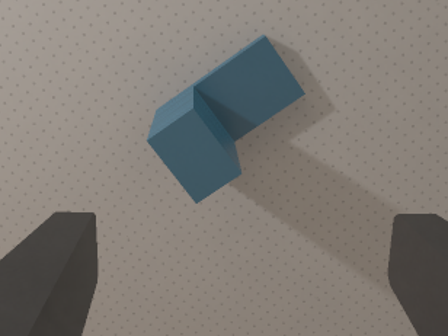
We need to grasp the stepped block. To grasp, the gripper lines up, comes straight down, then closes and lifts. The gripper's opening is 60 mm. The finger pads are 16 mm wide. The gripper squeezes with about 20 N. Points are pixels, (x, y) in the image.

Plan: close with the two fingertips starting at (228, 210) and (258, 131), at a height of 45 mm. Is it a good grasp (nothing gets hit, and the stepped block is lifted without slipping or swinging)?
No
